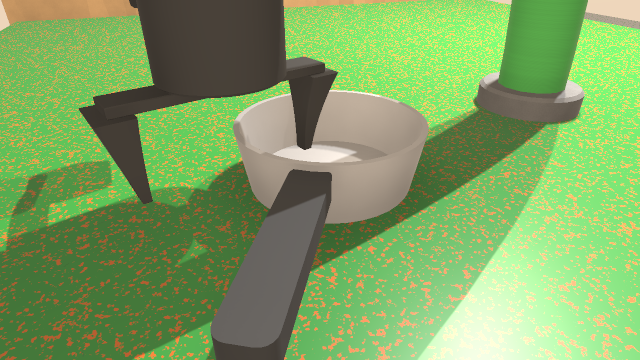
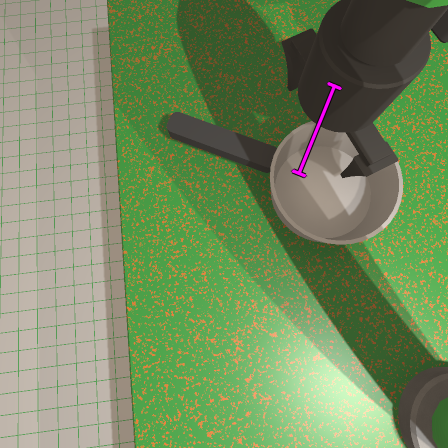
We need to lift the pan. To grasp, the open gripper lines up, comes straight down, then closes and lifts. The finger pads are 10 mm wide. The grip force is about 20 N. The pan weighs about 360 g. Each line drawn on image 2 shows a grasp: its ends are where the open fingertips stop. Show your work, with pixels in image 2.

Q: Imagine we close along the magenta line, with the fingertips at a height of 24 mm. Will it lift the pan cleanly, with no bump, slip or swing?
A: Open fingertips: (299, 173) and (334, 86)
Way in: clear.
The fingers overlap it by 17 mm from their tips.
They meet a corner or a slope.
That's too steep for friction to hold.
Answer: No
